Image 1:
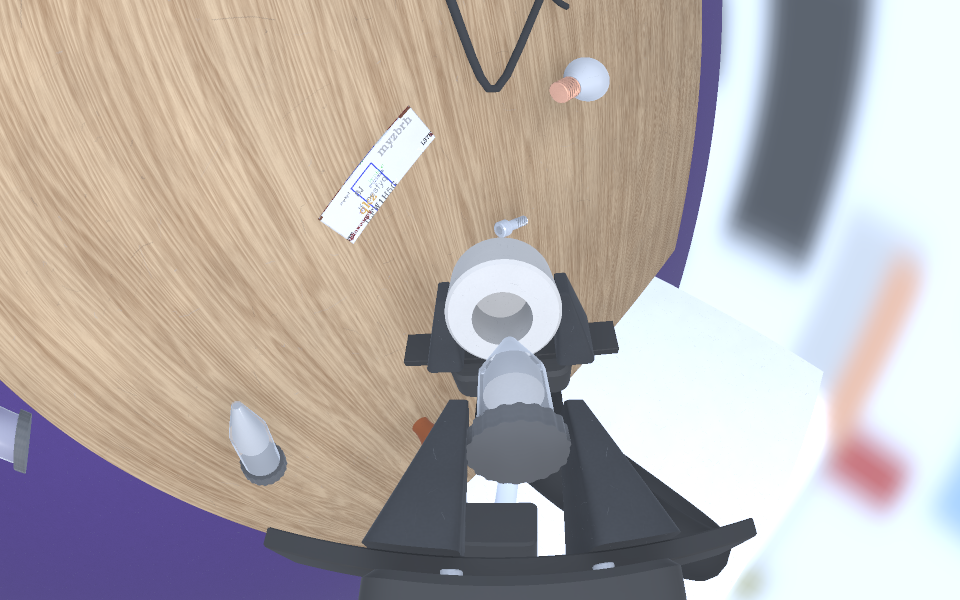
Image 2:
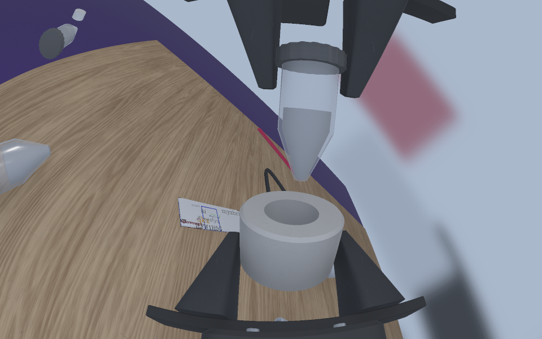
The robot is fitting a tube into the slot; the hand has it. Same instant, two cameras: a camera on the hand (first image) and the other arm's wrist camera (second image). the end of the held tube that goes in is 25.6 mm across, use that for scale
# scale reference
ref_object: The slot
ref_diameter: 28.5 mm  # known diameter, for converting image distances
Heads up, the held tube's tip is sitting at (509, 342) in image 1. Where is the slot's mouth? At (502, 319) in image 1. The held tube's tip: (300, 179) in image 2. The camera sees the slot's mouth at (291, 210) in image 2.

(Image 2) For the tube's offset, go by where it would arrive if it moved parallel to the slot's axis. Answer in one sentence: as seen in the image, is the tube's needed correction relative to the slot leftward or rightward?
Its needed correction is leftward.
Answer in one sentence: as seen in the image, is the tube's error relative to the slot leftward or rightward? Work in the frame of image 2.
Its error is rightward.
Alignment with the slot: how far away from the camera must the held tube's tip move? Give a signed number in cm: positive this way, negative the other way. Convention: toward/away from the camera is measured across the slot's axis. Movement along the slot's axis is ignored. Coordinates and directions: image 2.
+0.1
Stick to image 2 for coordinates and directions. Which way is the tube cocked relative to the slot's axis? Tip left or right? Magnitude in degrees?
0°
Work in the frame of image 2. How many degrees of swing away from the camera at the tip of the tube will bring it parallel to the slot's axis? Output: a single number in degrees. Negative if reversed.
-1
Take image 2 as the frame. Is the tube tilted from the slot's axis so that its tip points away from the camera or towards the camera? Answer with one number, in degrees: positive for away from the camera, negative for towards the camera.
+1
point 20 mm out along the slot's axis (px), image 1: (503, 344)
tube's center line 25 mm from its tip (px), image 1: (512, 381)
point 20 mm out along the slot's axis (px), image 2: (295, 173)
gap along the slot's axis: 1.8 cm
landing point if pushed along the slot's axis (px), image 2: (296, 212)
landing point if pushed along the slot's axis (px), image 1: (507, 321)
